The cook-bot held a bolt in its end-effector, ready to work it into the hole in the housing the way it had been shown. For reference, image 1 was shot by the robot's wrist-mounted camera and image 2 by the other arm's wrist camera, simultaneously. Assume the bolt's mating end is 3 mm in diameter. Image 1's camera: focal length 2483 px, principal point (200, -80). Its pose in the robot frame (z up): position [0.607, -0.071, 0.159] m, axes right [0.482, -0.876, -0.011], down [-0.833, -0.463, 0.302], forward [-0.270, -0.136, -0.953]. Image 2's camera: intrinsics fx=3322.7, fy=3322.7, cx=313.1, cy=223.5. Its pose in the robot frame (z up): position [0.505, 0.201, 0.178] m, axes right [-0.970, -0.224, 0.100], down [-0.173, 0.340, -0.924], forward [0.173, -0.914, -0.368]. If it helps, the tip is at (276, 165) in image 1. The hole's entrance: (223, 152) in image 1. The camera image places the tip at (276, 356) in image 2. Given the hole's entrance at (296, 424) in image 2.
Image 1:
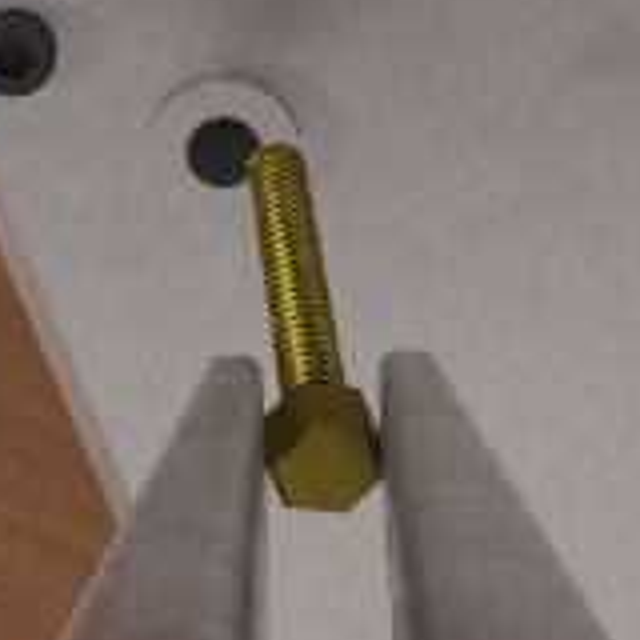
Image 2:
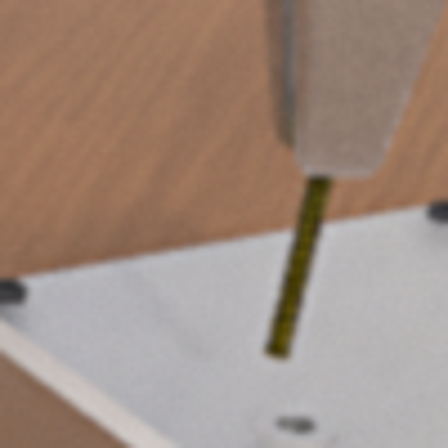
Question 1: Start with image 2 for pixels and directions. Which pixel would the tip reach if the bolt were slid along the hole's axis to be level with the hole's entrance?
(270, 413)

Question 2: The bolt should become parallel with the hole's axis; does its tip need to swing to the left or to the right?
right

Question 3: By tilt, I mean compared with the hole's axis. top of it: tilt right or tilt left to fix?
left

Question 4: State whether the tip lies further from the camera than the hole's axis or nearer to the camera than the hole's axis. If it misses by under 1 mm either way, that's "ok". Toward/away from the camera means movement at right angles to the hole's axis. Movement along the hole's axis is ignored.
further

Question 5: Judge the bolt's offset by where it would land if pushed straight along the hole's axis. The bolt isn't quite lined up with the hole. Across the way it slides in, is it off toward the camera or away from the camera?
away

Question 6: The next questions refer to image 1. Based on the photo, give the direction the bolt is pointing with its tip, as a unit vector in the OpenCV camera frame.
[-0.06, -0.46, 0.89]

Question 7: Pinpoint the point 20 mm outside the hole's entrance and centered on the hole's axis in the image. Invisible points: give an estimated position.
(222, 323)

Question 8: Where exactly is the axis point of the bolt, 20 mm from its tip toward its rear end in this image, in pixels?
(317, 414)

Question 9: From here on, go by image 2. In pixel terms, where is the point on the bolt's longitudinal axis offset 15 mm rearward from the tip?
(311, 215)

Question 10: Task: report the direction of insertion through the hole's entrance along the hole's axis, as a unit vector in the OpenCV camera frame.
[-0.10, 0.92, 0.37]

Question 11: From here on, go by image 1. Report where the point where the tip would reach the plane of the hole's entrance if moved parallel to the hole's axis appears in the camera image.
(274, 117)

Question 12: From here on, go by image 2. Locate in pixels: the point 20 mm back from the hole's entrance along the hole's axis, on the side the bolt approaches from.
(316, 240)

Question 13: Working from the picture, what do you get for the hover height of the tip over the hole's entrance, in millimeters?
6.4 mm

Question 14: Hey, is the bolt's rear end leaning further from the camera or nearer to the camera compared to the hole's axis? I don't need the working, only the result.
further

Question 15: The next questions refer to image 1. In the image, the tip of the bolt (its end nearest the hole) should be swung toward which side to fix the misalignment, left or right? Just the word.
right
